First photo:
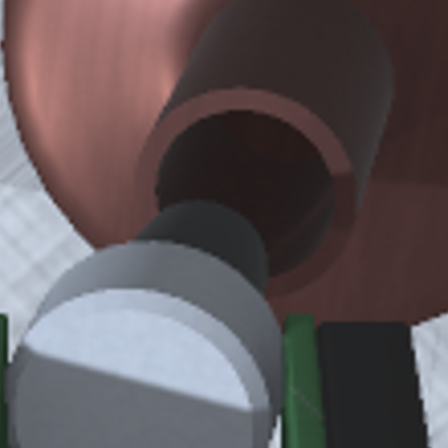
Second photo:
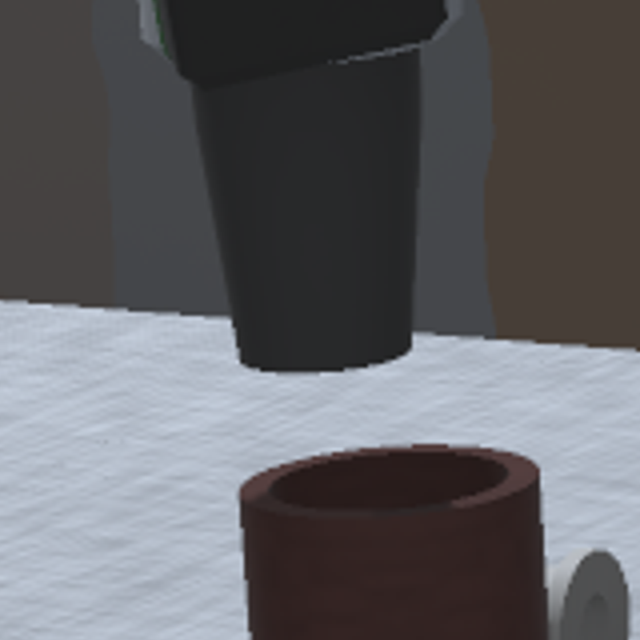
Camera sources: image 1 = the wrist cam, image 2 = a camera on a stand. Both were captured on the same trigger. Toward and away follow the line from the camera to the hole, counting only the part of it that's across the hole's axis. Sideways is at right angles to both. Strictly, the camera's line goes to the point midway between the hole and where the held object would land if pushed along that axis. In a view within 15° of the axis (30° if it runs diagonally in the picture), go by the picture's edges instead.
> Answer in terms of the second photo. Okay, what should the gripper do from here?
Move the gripped object 2.9 mm right and 1.6 mm to the near side. Then push it straight in.
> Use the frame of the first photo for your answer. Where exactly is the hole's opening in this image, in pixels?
[244, 195]
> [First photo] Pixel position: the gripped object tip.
[201, 262]
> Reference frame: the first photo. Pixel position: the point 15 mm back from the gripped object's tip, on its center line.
[165, 346]
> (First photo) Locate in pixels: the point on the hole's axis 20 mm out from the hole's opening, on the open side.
[200, 300]
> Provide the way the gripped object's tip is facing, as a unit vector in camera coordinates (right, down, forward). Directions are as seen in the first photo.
[0.16, -0.36, 0.92]
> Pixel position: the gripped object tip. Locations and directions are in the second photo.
[325, 353]
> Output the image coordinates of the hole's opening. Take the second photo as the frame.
[388, 480]
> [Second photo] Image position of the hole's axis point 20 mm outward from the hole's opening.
[363, 113]
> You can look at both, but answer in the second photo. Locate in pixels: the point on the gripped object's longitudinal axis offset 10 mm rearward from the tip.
[312, 170]
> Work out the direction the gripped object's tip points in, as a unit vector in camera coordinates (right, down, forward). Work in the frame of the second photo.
[0.09, 0.95, 0.30]
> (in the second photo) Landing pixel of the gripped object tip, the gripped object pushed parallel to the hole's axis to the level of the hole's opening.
[334, 477]
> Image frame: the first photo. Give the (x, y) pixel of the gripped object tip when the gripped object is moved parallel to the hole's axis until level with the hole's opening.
[216, 228]
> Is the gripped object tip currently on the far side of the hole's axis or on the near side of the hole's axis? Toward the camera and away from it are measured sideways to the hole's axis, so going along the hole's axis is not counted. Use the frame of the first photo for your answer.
Far side
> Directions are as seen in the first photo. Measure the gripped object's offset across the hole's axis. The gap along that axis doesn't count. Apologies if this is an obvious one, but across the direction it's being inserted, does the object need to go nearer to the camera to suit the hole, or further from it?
nearer
